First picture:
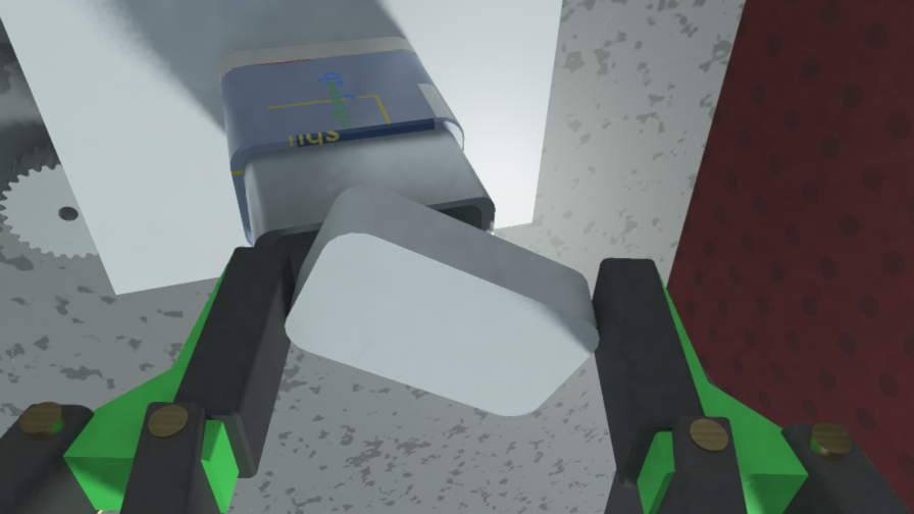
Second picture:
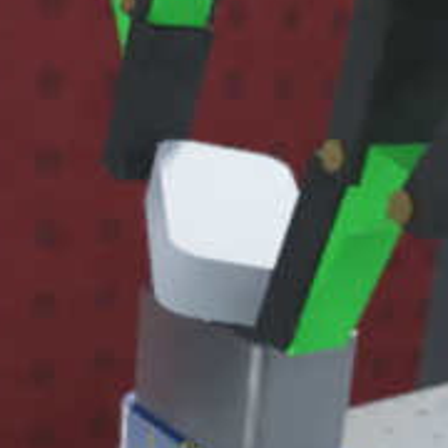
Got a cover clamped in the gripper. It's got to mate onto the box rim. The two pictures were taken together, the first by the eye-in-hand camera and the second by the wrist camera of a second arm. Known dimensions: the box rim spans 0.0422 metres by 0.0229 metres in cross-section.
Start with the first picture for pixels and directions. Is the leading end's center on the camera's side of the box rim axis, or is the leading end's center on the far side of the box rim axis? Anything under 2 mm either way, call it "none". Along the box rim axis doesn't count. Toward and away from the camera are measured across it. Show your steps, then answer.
The first picture: leading end at (444, 284), box rim at (382, 263)
The second picture: leading end at (219, 255), box rim at (242, 308)
Let g be the gap along the axis, d the offset away from the first picture's camera, and s the offset to the right in the first picture
s ≈ 8.9 mm
In the first picture it looks 7.0 mm out along the axis: 0.68 g + 0.73 d - 0.04 s = 7.0
In the second picture it looks 9.7 mm out along the axis: 0.96 g + 0.23 d + 0.17 s = 9.7
Solving: g = 7.9 mm, d = 2.7 mm
So: Far side
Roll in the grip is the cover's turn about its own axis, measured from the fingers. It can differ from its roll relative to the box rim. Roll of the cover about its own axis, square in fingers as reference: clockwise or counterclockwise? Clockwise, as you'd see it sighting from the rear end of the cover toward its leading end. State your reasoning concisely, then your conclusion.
Across its leading end, its midline runs from (317, 235) to (557, 328)
Square in the fingers, that would run from (309, 280) to (578, 288)
So it's rolled about 26° clockwise
So: Clockwise
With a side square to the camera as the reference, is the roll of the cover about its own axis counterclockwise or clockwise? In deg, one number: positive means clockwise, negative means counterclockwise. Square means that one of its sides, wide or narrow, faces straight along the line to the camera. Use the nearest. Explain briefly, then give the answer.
Across its leading end, its midline runs from (317, 235) to (557, 328)
Square to the camera, that would run from (309, 280) to (578, 288)
So it's rolled about 26° clockwise
So: 26
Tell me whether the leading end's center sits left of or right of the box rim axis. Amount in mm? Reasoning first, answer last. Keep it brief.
Leading end at (444, 284), box rim at (382, 263)
Gap along the axis ≈ 7.9 mm
Pushed straight on, it lands at (432, 256)
Its miss has a component of 49.3 px right
Scale that way ≈ 5.53 px/mm
Offset = 49.3 / 5.53 = 8.9 mm
So: 8.9 mm right
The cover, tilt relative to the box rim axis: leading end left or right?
Right
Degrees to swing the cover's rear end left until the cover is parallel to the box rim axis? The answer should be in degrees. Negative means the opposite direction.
-17
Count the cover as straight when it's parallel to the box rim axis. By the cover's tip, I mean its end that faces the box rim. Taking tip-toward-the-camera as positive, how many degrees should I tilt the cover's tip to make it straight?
5 degrees
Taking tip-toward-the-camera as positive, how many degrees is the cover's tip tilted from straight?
-5 degrees
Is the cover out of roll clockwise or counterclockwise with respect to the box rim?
Clockwise
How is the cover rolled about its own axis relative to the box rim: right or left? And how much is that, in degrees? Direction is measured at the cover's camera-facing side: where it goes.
26 degrees right
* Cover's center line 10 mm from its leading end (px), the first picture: (443, 326)
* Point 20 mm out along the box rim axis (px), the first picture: (410, 344)
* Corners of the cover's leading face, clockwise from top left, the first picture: (348, 172), (601, 280), (518, 371), (289, 289)
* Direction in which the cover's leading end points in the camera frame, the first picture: [0.01, -0.65, 0.76]
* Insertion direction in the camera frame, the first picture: [-0.30, -0.63, 0.71]
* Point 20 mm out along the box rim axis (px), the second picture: (252, 203)
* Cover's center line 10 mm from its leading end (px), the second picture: (232, 210)
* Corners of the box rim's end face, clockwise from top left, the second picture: (134, 284), (227, 274), (364, 334), (262, 350)
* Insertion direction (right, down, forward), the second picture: [-0.06, 0.95, 0.30]
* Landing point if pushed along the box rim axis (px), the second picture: (216, 294)
